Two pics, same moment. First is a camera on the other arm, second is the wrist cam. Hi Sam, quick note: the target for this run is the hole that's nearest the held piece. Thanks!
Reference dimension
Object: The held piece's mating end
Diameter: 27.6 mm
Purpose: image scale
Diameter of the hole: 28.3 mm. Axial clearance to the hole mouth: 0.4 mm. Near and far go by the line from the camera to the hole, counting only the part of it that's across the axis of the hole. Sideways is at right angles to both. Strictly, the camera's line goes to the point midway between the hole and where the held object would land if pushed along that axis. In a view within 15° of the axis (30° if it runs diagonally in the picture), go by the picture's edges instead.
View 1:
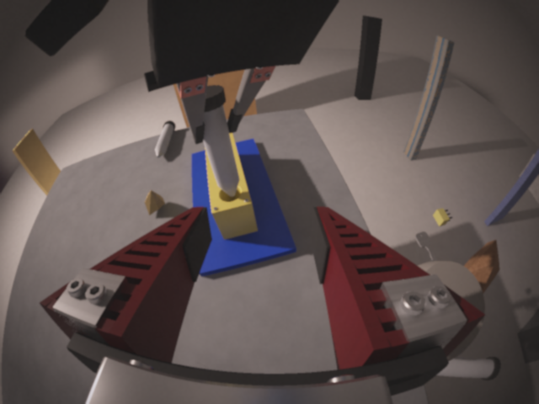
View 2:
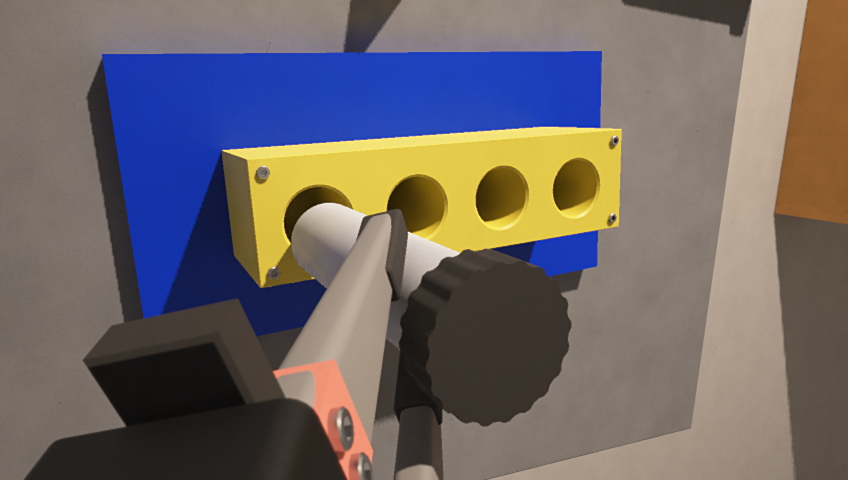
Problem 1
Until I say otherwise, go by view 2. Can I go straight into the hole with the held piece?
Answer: No. Move the held piece 4.3 mm toward the top of the picture and 2.1 mm further from the camera. Then guide it straight in.

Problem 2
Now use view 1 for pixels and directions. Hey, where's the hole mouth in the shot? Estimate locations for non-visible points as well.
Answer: [230, 192]

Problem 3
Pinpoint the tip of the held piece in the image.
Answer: [232, 194]

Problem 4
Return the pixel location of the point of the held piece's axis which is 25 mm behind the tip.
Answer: [228, 180]

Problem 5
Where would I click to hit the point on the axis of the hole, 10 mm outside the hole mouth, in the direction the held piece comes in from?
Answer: [228, 187]

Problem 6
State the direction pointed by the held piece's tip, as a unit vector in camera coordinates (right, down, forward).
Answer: [0.06, 0.63, 0.78]

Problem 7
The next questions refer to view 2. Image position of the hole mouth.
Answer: [319, 222]

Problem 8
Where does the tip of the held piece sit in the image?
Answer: [309, 229]

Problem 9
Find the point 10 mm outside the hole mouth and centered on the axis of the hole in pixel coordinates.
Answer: [326, 226]

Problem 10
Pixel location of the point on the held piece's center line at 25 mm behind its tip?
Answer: [328, 240]

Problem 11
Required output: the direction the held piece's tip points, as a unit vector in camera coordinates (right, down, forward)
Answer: [-0.45, -0.18, 0.88]

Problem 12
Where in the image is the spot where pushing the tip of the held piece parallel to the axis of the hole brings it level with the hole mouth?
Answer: [309, 228]

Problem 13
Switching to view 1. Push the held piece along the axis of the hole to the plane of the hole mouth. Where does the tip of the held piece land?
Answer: [232, 194]
